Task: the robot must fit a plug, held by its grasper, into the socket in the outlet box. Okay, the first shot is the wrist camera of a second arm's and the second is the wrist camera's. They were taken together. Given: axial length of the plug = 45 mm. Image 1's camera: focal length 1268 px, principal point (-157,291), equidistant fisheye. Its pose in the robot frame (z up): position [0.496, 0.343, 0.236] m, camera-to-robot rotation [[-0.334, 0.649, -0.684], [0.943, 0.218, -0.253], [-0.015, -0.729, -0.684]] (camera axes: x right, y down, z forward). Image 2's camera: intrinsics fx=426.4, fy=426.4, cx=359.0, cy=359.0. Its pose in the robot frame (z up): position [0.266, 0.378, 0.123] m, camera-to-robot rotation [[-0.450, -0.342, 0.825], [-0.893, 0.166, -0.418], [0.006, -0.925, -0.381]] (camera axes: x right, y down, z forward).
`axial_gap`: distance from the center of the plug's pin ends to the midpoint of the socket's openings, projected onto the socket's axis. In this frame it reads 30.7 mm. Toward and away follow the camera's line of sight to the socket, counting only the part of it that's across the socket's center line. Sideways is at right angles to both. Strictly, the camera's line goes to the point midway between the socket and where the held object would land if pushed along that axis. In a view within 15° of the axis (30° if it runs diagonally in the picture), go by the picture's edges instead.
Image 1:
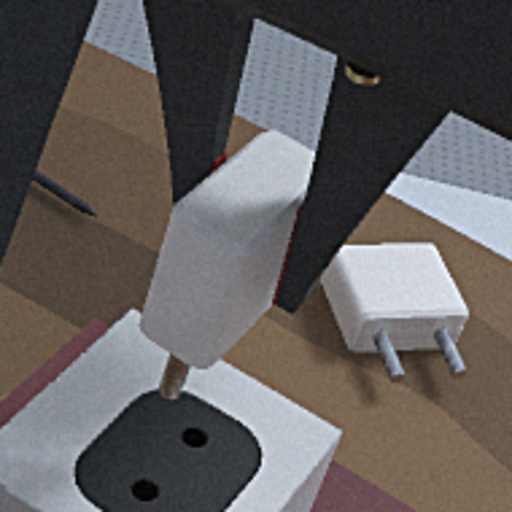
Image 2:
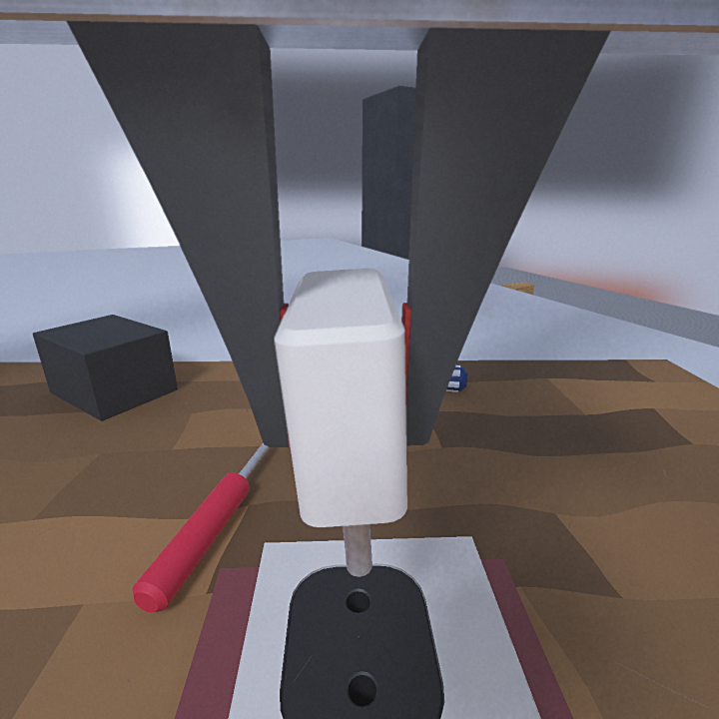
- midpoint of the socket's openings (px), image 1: (170,462)
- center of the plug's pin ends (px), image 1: (196,365)
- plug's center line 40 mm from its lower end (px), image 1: (251,207)
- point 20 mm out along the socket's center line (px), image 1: (187,398)
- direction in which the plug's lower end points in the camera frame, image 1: [-0.04, 0.71, 0.71]
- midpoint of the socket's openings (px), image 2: (359,640)
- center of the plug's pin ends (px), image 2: (358,525)
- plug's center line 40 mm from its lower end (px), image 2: (342,326)
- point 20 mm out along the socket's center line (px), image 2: (360,572)
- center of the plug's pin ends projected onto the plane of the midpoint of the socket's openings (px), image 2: (357,634)
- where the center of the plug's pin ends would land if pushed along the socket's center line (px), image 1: (169,467)

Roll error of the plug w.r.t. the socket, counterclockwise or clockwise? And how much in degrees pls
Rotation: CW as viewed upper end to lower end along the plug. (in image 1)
clockwise, 1°

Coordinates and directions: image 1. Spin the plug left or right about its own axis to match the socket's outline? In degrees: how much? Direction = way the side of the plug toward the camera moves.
right, 1°

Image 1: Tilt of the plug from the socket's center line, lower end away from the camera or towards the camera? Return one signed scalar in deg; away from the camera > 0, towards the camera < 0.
0

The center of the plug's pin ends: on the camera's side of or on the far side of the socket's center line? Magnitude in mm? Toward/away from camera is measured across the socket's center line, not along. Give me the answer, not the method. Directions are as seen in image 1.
camera's side, 1.3 mm

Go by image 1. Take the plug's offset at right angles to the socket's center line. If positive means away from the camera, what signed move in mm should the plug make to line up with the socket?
+1.3 mm
